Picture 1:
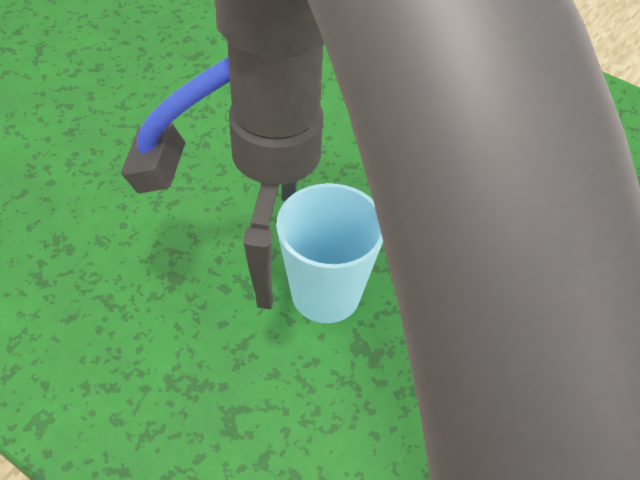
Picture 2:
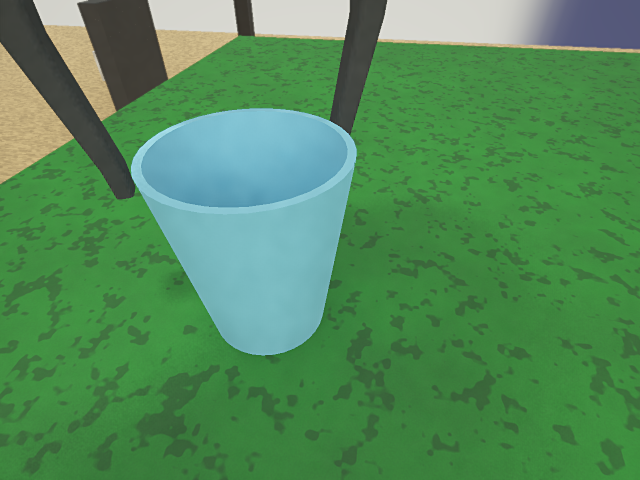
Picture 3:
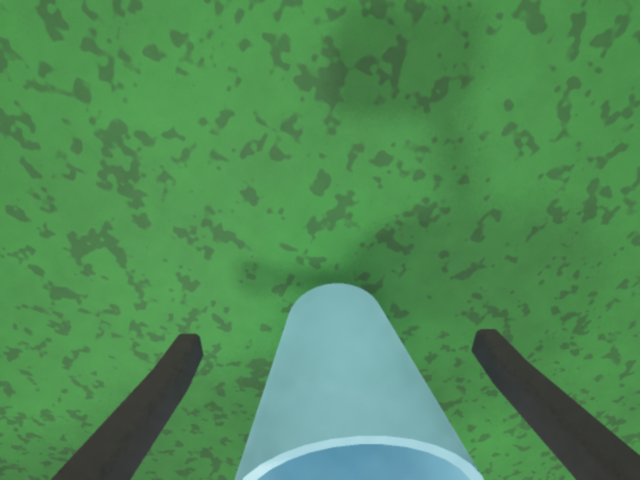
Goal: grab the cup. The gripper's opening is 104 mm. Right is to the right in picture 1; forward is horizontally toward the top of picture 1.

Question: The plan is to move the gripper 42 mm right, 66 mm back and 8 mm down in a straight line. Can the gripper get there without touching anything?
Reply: No
